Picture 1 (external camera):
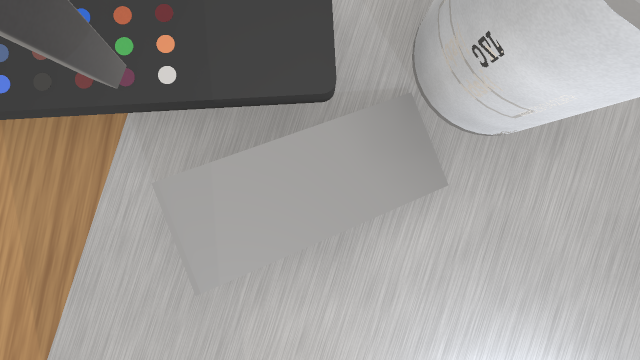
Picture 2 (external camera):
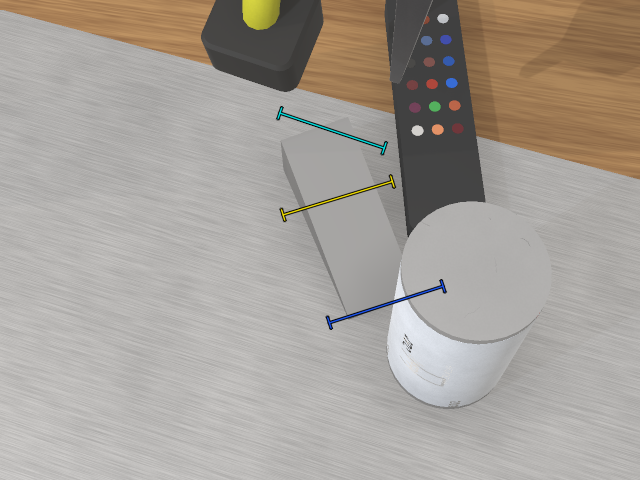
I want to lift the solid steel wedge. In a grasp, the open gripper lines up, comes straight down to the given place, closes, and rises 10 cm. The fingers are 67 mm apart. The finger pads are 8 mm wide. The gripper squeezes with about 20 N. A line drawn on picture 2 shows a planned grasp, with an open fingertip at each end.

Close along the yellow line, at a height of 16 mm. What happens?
It's held firmly, and lifts cleanly.

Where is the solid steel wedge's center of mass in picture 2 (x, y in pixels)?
[338, 200]
